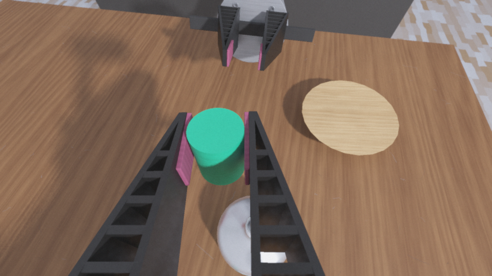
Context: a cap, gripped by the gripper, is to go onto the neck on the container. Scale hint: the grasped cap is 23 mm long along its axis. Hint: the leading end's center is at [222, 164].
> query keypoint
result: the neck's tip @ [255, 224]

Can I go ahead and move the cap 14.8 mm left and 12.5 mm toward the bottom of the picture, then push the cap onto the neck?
Not yet. That move goes the wrong way. Tilt the cap's rear end 4.7 deg toward the bottom of the picture, pivoting on its leading end. Shift the cap 14.8 mm right and 12.5 mm toward the bottom of the picture. Then guide it straight on.
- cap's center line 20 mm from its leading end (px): [216, 135]
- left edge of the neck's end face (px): [245, 224]
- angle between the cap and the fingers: 90.0 deg
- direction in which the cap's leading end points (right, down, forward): [0.03, 0.59, 0.81]
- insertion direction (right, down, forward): [0.02, 0.52, 0.85]
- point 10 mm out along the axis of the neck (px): [256, 221]
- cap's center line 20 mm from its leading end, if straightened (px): [216, 139]
